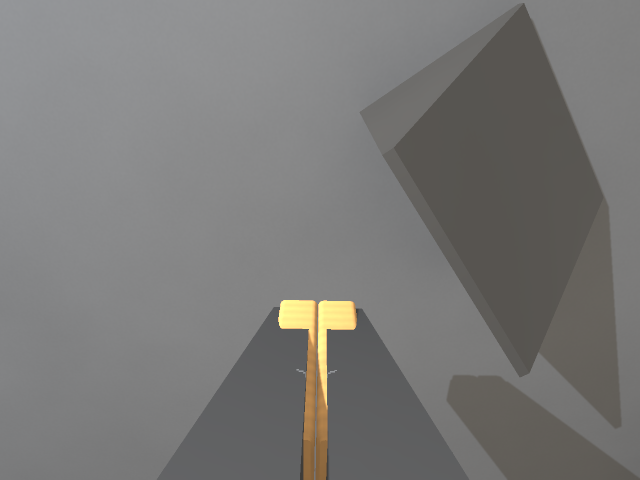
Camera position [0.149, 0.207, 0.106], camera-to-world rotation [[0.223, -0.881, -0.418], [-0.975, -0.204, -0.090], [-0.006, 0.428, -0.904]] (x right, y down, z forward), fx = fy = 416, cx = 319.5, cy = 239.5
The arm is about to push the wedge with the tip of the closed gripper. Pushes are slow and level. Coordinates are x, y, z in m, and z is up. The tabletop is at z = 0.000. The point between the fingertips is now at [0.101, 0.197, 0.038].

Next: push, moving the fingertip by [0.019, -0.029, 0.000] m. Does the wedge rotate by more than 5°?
Yes

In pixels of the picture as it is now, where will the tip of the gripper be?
[496, 268]

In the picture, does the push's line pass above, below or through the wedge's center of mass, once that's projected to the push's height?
Below it
